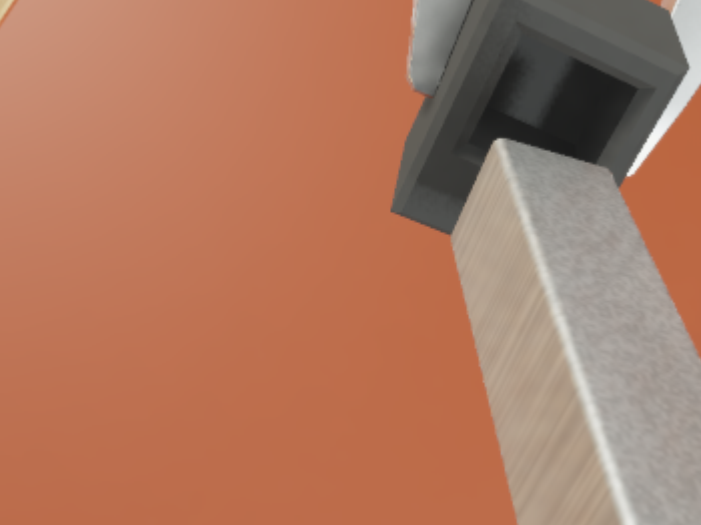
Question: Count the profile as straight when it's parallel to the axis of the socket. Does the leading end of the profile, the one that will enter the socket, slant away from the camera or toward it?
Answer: toward
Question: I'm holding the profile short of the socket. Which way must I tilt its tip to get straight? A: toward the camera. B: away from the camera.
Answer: B
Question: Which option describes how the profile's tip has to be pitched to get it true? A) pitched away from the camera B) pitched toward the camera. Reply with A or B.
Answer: A
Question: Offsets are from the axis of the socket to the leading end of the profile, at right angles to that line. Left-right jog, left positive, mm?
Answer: -4 mm
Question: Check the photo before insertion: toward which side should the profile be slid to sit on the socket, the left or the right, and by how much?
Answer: The right, 4 mm
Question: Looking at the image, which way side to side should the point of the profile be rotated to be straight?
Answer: Right
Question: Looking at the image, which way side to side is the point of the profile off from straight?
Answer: Left
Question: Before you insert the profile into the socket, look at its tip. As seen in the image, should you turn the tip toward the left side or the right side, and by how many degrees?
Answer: The right side, 10 degrees
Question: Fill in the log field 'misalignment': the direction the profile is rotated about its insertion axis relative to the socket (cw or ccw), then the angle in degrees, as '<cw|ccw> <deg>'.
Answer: ccw 2
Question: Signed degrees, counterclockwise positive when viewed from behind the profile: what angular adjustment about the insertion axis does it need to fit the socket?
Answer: -2
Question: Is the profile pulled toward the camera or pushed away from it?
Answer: pushed
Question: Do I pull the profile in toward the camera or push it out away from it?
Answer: Pull it in toward the camera, 9 mm.
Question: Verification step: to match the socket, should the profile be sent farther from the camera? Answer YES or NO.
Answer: NO
